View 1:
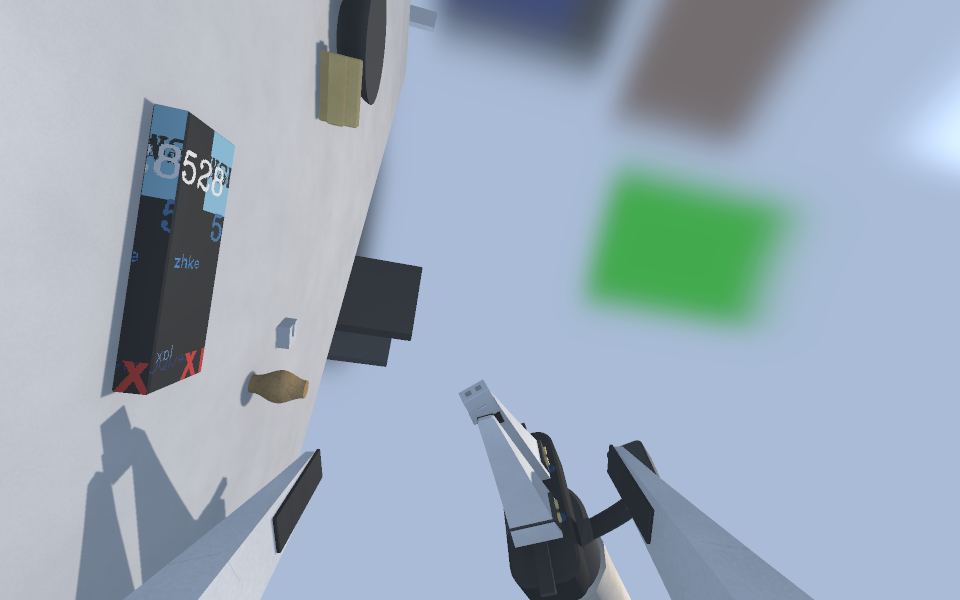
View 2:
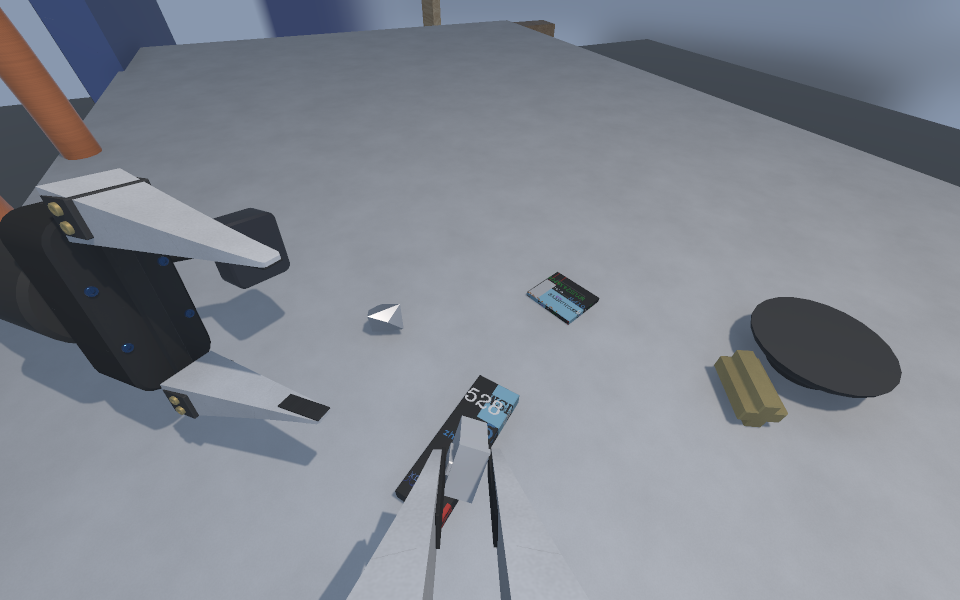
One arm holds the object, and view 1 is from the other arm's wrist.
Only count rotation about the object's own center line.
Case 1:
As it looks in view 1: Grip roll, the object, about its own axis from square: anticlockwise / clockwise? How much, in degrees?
18° anticlockwise

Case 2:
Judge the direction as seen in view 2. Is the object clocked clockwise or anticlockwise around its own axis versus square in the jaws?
clockwise

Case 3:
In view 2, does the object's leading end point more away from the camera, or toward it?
away
